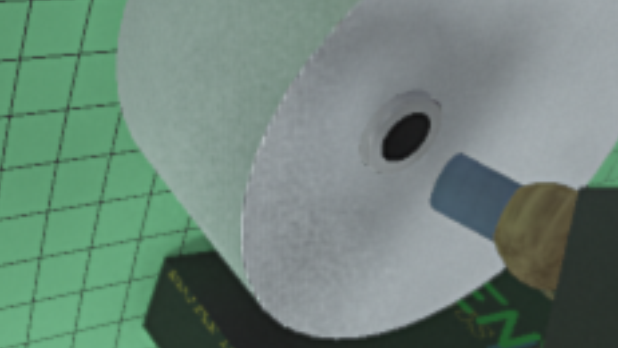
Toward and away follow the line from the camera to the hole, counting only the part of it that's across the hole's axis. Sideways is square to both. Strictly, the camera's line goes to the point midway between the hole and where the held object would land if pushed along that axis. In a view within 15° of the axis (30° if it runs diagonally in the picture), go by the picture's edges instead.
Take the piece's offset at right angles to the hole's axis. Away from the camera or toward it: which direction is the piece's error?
Toward the camera.
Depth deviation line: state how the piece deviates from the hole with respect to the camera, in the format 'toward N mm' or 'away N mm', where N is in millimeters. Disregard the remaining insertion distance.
toward 3 mm
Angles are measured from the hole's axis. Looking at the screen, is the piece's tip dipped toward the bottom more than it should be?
Yes
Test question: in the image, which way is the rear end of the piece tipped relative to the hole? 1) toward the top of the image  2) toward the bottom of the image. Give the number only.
1
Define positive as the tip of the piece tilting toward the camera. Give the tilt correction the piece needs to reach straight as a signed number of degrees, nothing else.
-15.0
